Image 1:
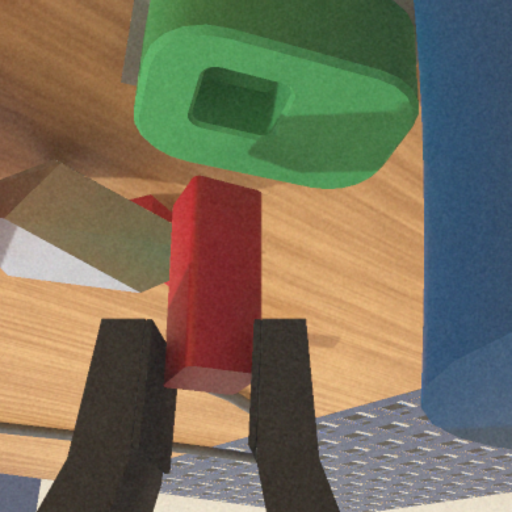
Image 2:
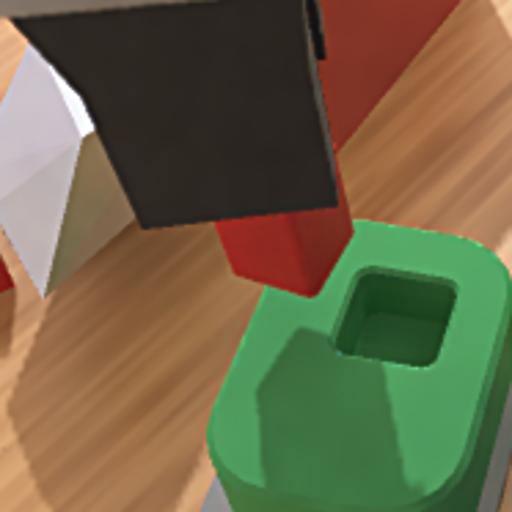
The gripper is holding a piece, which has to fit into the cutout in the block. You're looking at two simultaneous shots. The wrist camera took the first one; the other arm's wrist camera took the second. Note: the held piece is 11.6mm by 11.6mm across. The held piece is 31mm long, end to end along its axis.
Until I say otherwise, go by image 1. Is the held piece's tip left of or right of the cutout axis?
left
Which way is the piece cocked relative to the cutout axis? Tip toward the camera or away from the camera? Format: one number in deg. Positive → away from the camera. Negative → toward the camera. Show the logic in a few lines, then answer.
Tip at (217, 200)
30 mm back along its center line: (212, 376)
If it were straight, that would be at (204, 375)
The difference has a component of 1.5 px away from the camera
At about 2.15 px/mm, that's 1.5 / 2.15 = 0.7 mm
Its rear end leans asin(0.7 / 30) = 1° that way, so its tip points toward the camera
=> -1
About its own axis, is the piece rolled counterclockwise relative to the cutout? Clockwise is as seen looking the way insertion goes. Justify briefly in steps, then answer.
Across its tip, its midline runs from (182, 191) to (249, 208)
Matched to the cutout, that would run from (181, 194) to (251, 205)
So it's rolled about 9° clockwise
=> no
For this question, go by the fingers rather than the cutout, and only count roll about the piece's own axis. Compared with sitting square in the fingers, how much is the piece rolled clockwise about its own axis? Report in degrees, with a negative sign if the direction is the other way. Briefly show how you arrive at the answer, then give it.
Across its tip, its midline runs from (182, 191) to (249, 208)
Square in the fingers, that would run from (181, 201) to (252, 199)
So it's rolled about 30° clockwise
=> 30
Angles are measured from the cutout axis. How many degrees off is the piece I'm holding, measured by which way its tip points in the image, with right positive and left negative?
-2°
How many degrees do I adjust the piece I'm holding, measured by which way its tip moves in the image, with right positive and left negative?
2°
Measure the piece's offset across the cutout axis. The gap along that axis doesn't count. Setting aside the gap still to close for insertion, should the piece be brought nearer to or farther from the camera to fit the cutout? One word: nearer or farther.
nearer
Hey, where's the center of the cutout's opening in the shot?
(240, 106)
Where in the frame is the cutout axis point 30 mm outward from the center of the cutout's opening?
(229, 280)
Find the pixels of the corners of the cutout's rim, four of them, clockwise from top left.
(206, 67), (294, 89), (269, 140), (189, 122)
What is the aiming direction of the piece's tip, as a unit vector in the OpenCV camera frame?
[-0.03, -0.93, 0.37]
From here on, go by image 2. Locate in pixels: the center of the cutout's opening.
(396, 315)
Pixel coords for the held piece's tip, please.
(294, 250)
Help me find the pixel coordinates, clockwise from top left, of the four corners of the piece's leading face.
(273, 202), (358, 227), (315, 300), (228, 273)
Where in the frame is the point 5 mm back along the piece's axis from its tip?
(286, 225)
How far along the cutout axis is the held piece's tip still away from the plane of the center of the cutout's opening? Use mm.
9.9 mm
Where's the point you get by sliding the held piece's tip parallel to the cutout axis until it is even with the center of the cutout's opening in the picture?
(305, 298)
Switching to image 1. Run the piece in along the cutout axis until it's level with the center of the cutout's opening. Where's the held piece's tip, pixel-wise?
(220, 150)
